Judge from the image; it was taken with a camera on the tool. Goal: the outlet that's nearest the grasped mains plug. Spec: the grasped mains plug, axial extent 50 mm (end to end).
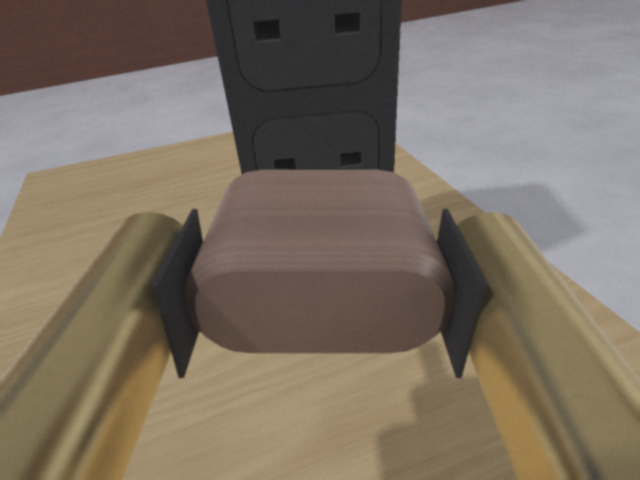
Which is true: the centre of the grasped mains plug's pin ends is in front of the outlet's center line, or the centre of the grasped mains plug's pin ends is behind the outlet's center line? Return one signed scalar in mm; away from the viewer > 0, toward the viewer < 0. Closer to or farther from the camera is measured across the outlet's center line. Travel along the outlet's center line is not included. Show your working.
Tip at [319, 175], outlet at [317, 162]
Gap along the axis ≈ 33.6 mm
Pushed straight in, it lands at [311, 123]
Its miss has a component of 39.5 px toward the viewer
Scale that way ≈ 2.92 px/mm
Offset = 39.5 / 2.92 = 13.5 mm
So: -13.5
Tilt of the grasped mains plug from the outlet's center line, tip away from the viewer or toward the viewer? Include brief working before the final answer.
Tip at [319, 175]
30 mm back along its center line: [319, 242]
If it were straight, that would be at [331, 251]
The difference has a component of 10.3 px toward the viewer
At about 4.16 px/mm, that's 10.3 / 4.16 = 2.5 mm
Its tail end leans asin(2.5 / 30) = 5° that way, so its tip points away from the viewer
So: away
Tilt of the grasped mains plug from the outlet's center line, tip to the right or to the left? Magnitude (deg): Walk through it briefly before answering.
Tip at [319, 175]
30 mm back along its center line: [319, 242]
If it were straight, that would be at [331, 251]
The difference has a component of 10.3 px to the left
At about 5.3 px/mm, that's 10.3 / 5.3 = 1.9 mm
Its tail end leans asin(1.9 / 30) = 4° that way, so its tip points to the right
So: 4 deg right
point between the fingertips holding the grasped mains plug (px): [320, 252]
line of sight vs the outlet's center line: 27 deg
